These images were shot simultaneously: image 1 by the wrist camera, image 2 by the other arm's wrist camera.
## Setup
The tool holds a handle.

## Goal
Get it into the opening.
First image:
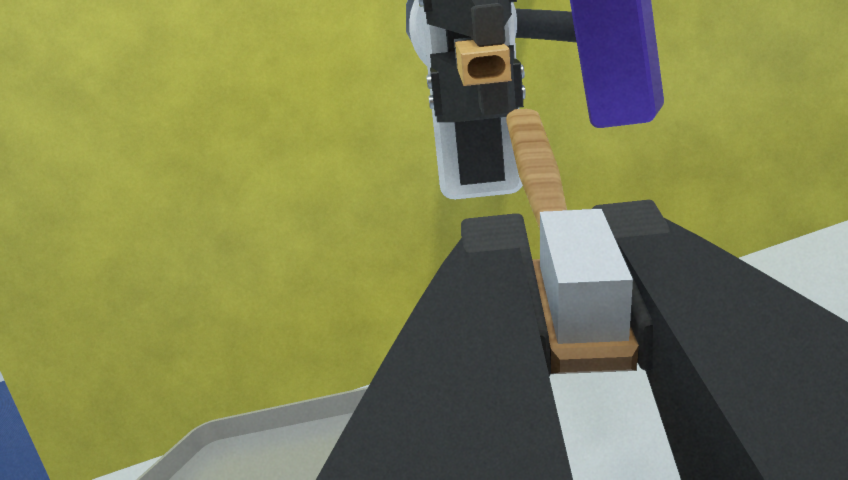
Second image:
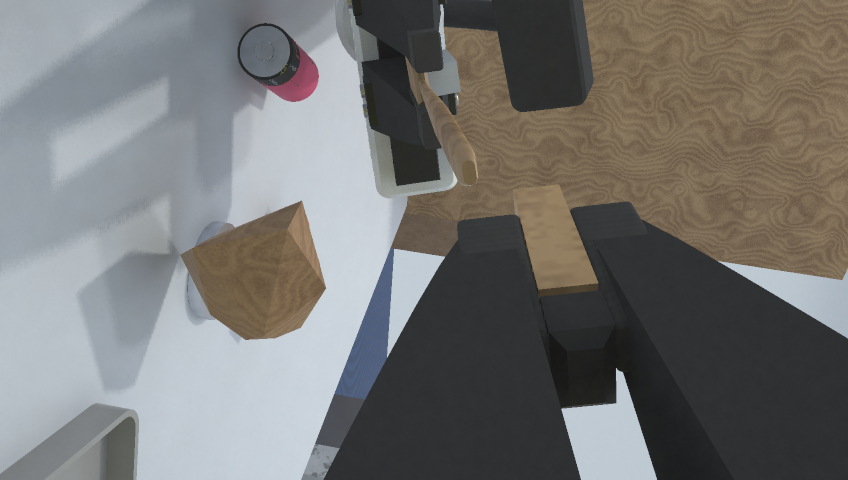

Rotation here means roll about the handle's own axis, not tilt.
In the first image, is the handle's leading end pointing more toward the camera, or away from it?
Away
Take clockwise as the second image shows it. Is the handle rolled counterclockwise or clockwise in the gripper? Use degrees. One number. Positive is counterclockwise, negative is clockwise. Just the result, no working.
3
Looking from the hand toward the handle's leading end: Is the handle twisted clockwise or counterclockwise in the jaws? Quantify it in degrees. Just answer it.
Clockwise, 3°
